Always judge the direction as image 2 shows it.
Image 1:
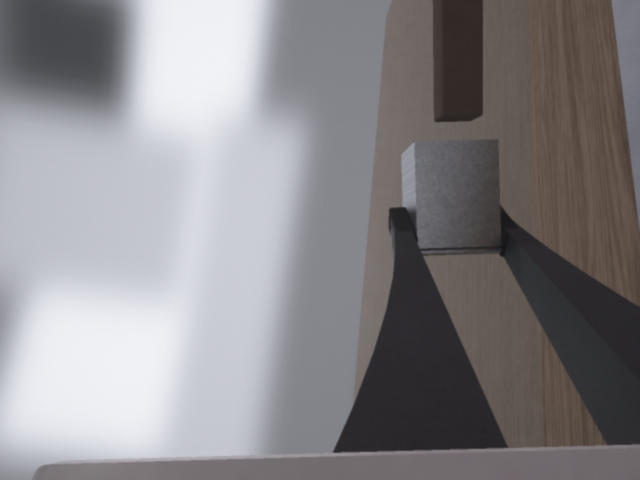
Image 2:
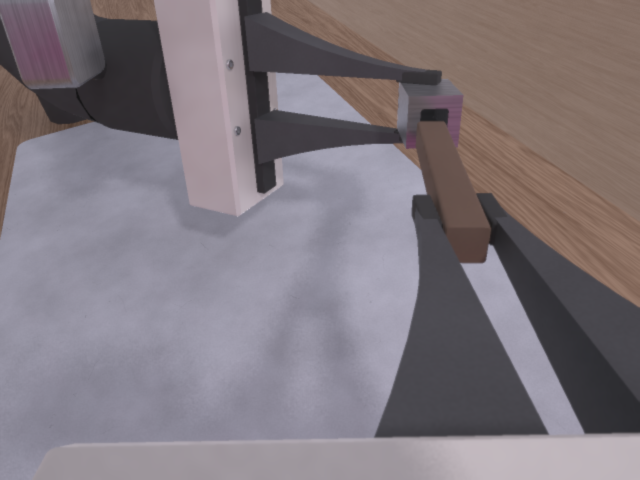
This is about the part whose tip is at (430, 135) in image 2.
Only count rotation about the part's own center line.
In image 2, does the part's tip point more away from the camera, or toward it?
Away
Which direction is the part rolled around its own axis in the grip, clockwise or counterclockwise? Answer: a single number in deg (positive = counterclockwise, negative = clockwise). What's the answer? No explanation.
0
